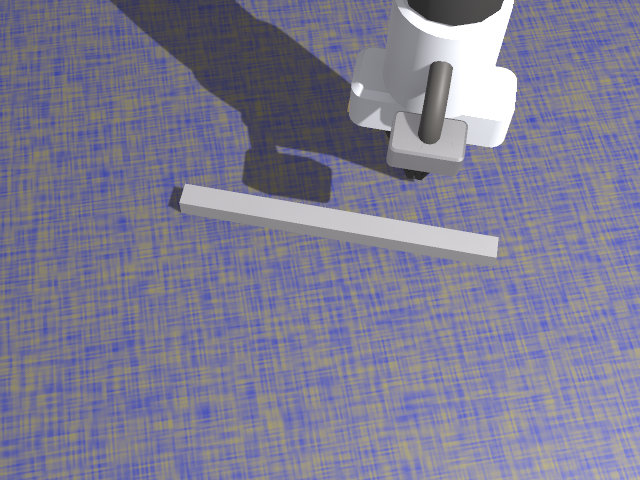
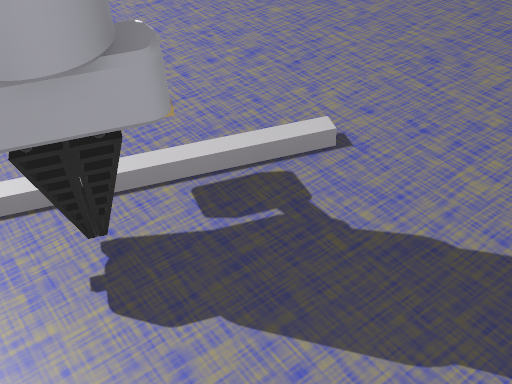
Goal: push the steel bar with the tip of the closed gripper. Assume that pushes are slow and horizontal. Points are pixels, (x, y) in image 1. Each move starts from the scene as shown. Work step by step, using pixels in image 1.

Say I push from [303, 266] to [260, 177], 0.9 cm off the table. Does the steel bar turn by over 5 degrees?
Center of mass: [337, 224]
Looking along the push, its line passes 3.7 cm left of the center of mass.
Pushing on the left turns it clockwise.
Answer: Yes

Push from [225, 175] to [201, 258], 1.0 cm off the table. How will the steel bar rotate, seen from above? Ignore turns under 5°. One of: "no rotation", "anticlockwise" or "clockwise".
Center of mass: [337, 224]
Looking along the push, its line passes 9.1 cm right of the center of mass.
Pushing on the right turns it counterclockwise.
Answer: anticlockwise

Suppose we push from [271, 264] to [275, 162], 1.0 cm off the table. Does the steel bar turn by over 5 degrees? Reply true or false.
Center of mass: [337, 224]
Looking along the push, its line passes 4.8 cm left of the center of mass.
Pushing on the left turns it clockwise.
Answer: true
